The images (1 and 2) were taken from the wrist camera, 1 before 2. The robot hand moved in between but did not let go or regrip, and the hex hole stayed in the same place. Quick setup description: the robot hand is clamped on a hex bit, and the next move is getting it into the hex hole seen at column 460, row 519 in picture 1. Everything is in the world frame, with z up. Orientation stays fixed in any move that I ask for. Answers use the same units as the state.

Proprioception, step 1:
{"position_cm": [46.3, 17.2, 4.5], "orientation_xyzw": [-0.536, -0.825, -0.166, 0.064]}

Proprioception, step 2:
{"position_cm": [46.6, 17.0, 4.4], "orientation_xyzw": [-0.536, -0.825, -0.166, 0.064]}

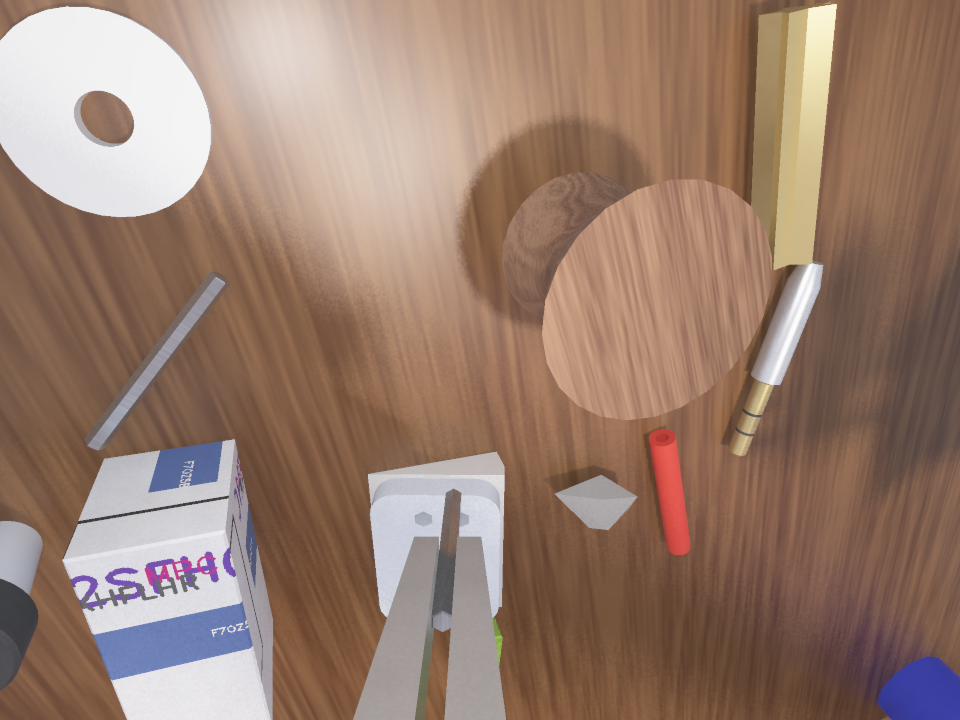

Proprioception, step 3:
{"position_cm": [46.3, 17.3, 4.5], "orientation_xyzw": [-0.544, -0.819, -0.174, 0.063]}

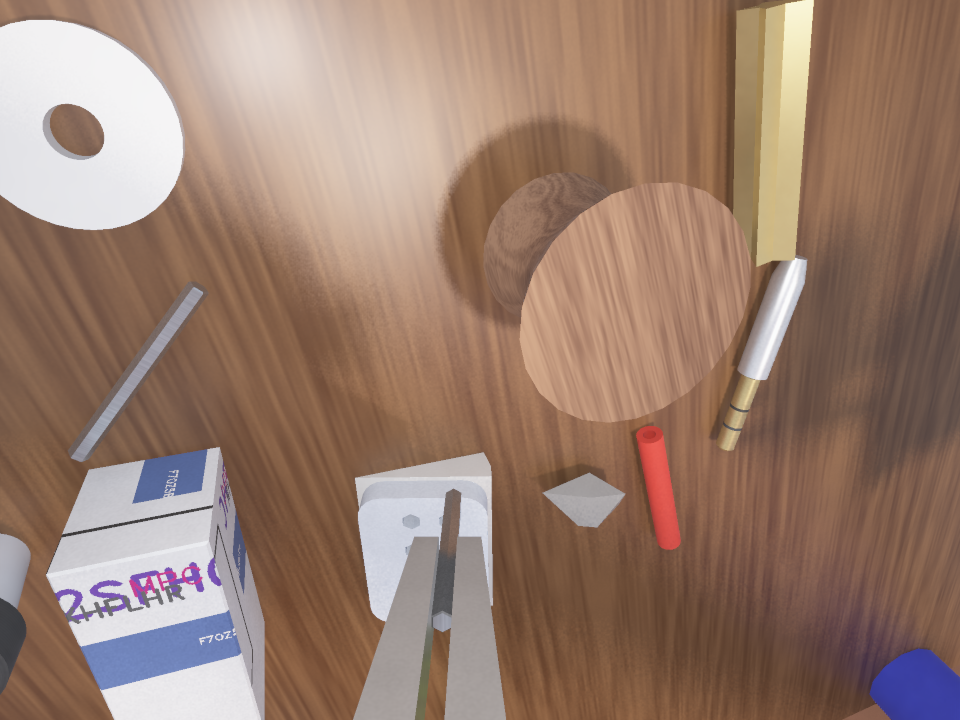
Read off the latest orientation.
[-0.544, -0.819, -0.174, 0.063]
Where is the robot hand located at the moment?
[46.3, 17.3, 4.5]
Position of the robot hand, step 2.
[46.6, 17.0, 4.4]
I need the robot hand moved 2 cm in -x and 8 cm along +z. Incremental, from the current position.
[-2.0, 0.0, 8.0]
